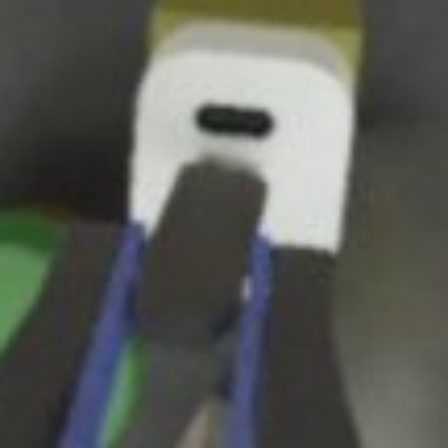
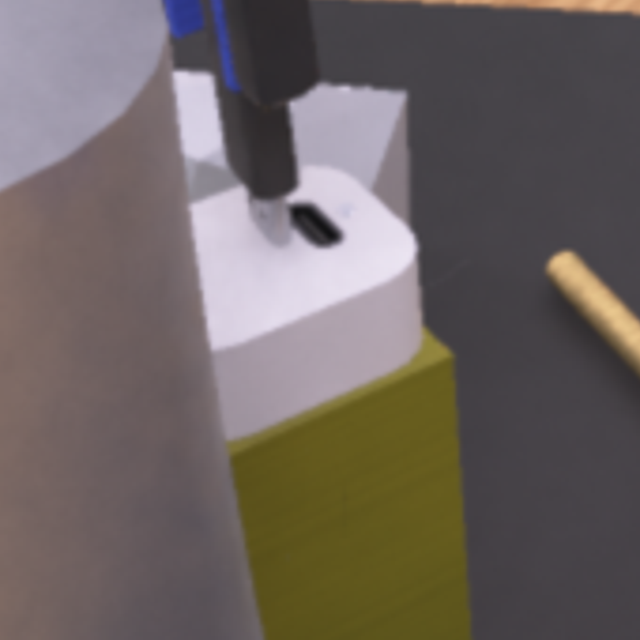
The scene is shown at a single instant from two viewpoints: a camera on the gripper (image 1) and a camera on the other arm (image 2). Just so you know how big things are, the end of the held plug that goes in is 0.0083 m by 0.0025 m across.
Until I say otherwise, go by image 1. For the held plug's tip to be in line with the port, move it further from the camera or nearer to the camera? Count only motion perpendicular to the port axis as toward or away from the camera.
nearer

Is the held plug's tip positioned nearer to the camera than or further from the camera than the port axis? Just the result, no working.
further

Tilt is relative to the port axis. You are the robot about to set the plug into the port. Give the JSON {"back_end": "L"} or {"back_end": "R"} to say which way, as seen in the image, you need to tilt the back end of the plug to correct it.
{"back_end": "R"}

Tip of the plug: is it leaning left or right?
Right.

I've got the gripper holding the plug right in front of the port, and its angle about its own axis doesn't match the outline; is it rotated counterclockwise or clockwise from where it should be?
It's rotated 6° clockwise from where it should be.

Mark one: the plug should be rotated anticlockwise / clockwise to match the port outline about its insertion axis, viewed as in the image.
anticlockwise

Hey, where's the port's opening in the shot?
(234,121)

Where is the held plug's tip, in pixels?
(230,165)

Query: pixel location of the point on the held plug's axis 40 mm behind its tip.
(177,317)

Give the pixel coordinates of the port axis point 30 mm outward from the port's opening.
(213,222)

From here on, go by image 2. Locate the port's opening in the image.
(313,224)

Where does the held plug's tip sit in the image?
(271,229)

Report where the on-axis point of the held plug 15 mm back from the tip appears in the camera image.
(253,112)

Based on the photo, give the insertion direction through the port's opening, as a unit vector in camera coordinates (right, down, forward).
[0.02, 0.82, 0.57]

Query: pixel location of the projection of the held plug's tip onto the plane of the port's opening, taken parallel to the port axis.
(272,240)

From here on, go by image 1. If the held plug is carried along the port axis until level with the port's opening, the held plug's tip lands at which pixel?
(231,161)
